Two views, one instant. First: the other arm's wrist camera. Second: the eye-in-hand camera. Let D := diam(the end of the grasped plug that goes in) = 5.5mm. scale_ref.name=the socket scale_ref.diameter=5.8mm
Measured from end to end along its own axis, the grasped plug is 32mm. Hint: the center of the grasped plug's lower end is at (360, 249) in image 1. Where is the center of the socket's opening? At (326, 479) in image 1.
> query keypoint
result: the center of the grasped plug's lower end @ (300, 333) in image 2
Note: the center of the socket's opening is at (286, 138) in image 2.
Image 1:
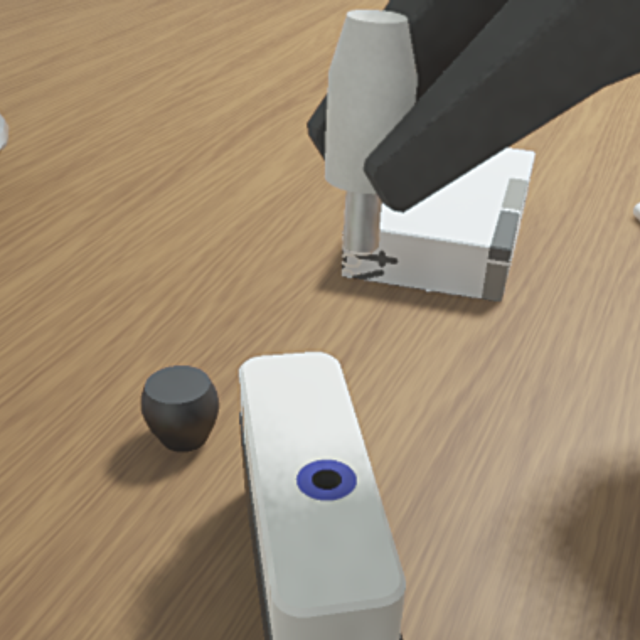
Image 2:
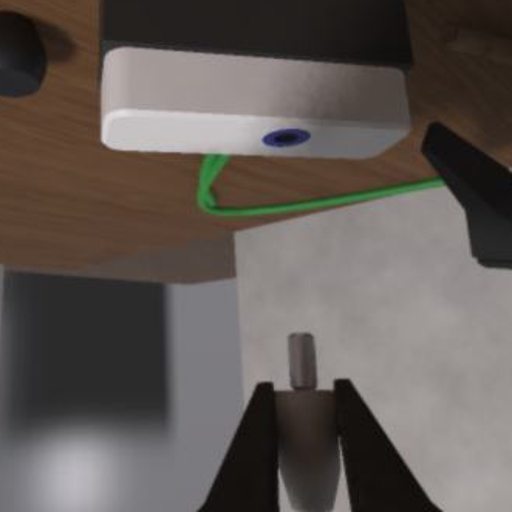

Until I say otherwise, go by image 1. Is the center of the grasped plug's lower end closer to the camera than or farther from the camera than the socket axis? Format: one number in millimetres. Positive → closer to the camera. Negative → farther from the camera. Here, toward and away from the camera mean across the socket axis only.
-3.7

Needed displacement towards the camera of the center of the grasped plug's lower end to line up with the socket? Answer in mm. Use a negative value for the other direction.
3.7

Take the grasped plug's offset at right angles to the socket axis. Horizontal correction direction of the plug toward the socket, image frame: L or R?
L

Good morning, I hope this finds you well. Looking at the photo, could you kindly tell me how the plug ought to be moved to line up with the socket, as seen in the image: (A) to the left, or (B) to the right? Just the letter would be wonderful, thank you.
A

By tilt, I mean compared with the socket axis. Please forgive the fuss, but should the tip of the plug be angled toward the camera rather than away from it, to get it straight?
No

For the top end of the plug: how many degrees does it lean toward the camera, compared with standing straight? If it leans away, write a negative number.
-2°

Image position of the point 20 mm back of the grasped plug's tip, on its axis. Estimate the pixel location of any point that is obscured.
(370, 113)

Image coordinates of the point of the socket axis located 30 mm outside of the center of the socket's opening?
(328, 343)

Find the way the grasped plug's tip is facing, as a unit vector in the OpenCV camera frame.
[-0.07, 0.78, 0.62]

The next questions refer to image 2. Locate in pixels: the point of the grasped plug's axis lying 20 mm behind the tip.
(307, 439)

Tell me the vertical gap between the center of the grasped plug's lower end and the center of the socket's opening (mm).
44.8

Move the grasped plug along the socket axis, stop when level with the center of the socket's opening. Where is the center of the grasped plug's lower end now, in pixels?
(282, 129)

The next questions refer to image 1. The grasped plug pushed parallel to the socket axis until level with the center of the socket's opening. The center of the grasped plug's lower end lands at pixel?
(351, 466)

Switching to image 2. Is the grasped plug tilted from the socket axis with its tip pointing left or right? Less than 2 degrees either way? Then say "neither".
neither

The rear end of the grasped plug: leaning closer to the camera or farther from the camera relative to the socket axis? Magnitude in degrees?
3 degrees closer

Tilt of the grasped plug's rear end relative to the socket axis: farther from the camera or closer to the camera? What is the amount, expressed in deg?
3 degrees closer
